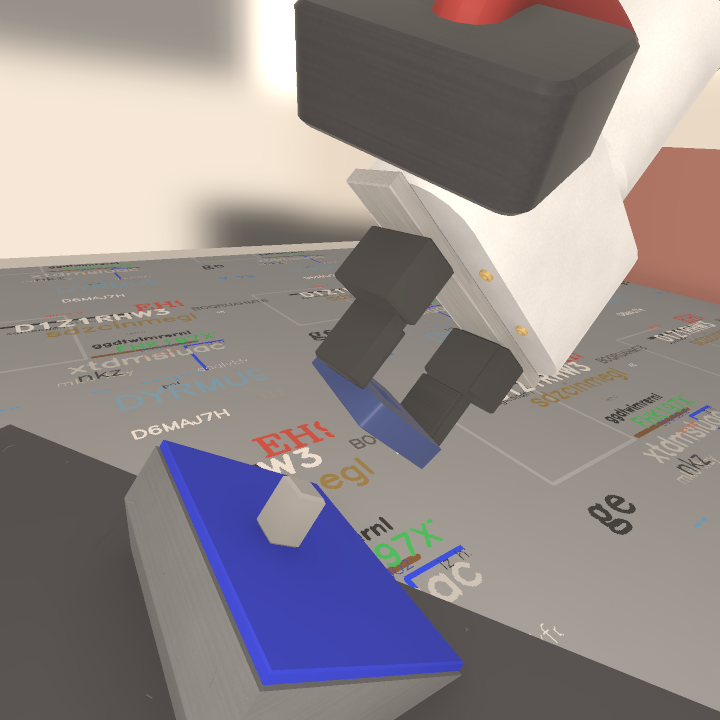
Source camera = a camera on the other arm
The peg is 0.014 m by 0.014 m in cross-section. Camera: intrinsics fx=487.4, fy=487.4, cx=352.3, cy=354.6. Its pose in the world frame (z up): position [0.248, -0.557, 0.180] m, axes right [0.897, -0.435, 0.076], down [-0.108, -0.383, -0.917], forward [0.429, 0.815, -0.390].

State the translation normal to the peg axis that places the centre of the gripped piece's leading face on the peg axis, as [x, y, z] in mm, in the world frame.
[-1.8, 5.5, 0.8]
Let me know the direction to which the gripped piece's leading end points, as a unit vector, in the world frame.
[-0.66, 0.08, -0.74]
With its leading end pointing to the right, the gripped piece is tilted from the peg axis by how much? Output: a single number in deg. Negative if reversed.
-12
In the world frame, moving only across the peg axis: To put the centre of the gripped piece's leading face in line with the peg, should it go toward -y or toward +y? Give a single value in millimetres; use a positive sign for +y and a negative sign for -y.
5.5
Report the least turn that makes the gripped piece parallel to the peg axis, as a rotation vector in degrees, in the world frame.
[-6, -9, 5]
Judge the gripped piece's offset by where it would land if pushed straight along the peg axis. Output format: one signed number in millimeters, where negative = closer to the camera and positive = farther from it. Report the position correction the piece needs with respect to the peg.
3.0
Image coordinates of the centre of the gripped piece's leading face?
(366, 415)
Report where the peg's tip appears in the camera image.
(306, 487)
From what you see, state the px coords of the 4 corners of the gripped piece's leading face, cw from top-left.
(309, 361), (370, 406), (423, 470), (359, 427)
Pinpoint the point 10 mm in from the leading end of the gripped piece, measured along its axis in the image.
(384, 396)
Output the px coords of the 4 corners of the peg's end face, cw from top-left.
(288, 475), (309, 481), (323, 498), (301, 492)
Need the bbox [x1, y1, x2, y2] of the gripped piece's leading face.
[309, 361, 423, 470]
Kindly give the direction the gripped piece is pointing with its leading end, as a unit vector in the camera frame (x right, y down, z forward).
[-0.69, 0.72, 0.07]
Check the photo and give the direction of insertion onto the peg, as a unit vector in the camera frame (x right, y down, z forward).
[-0.53, 0.85, 0.05]
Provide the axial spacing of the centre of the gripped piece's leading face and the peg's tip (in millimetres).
37.0 mm
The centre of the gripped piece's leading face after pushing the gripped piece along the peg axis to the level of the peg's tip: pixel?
(315, 496)
